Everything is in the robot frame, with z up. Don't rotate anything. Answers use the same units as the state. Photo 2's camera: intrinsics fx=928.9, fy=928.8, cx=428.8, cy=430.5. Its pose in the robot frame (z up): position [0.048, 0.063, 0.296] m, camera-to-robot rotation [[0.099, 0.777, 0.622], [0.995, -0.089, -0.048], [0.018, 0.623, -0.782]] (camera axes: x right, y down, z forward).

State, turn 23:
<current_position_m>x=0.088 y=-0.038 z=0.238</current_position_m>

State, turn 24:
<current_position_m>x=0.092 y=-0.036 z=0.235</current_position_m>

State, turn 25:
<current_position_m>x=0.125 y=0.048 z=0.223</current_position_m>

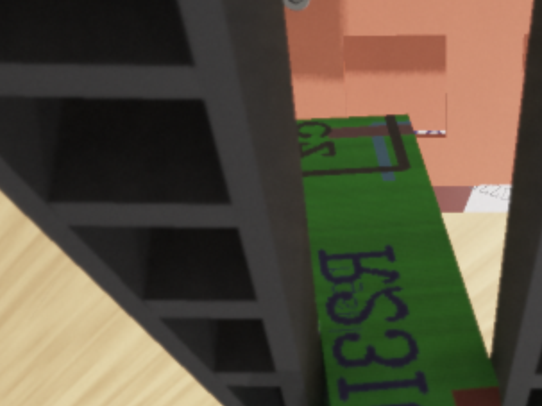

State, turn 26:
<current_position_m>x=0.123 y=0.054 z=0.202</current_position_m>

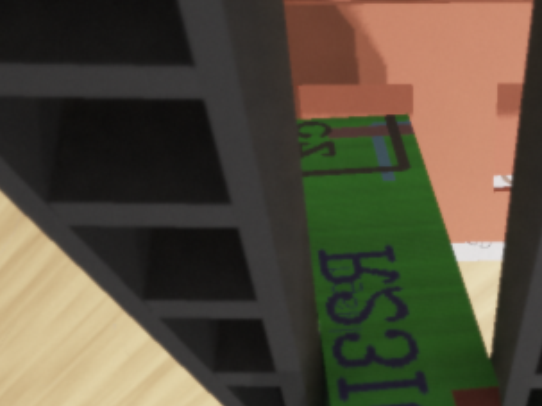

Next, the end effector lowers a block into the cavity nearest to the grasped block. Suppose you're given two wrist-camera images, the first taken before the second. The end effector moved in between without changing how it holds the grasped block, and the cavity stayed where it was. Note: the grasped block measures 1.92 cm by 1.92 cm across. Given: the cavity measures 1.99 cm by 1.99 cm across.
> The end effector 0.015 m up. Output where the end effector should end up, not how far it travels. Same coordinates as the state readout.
x=0.123 y=0.054 z=0.217
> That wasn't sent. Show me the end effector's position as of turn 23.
x=0.088 y=-0.038 z=0.238
